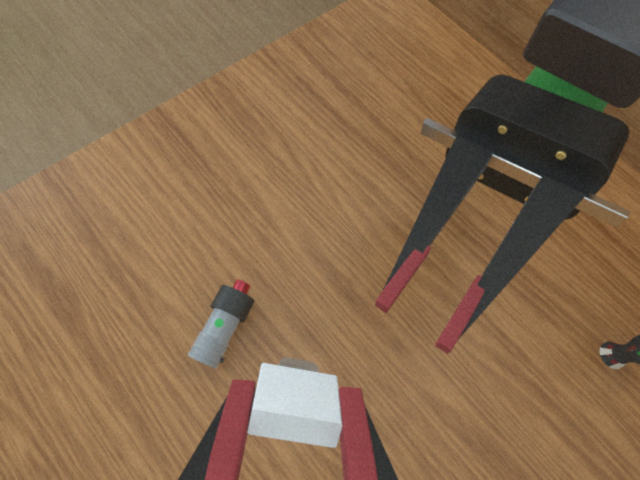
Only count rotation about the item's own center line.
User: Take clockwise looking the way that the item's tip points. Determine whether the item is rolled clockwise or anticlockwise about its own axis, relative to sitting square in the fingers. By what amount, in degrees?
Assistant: clockwise, 7 deg
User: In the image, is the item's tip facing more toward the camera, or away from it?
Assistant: away
